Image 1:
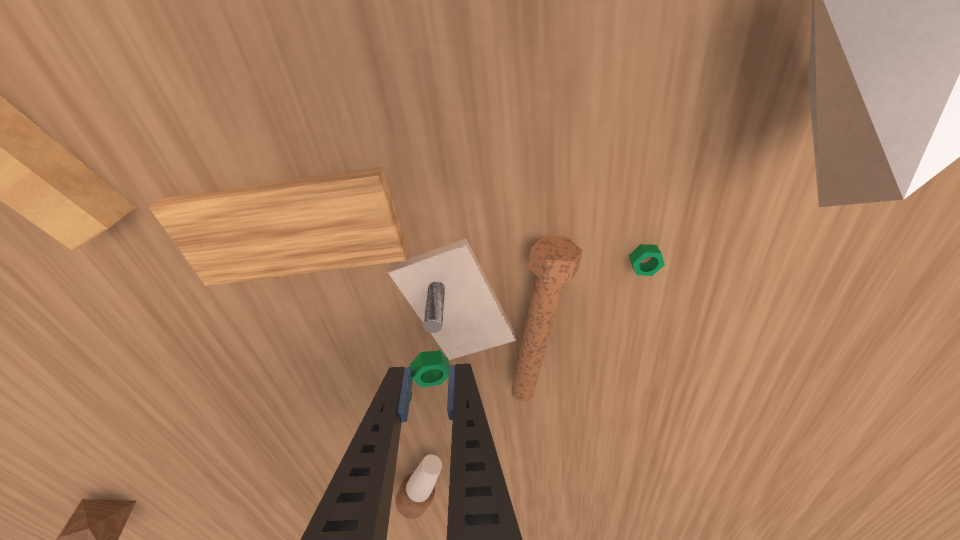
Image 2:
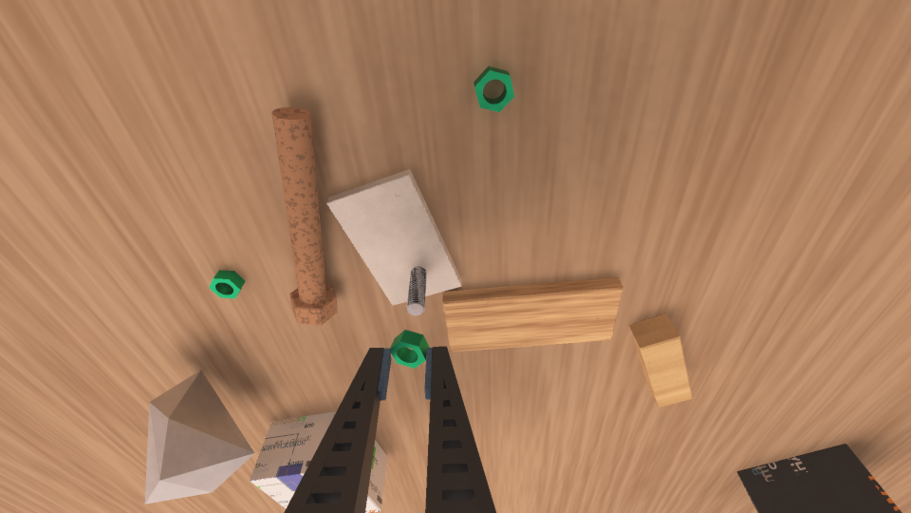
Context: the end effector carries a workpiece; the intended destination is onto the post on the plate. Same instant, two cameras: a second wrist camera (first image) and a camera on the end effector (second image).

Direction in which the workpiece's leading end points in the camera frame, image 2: [0.20, -0.54, 0.82]
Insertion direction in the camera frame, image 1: [-0.02, -0.62, 0.79]
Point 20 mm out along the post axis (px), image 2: (411, 360)
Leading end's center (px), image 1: (429, 361)
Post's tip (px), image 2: (415, 309)
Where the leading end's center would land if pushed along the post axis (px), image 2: (415, 310)
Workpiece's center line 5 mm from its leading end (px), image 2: (407, 354)
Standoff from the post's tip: 13.5 mm
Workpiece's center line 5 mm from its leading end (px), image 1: (431, 375)
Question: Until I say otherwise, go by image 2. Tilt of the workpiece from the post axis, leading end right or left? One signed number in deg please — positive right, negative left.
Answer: 13.3
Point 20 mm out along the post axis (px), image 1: (427, 380)
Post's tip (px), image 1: (432, 326)
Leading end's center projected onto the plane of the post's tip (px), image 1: (432, 326)
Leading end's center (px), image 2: (412, 342)
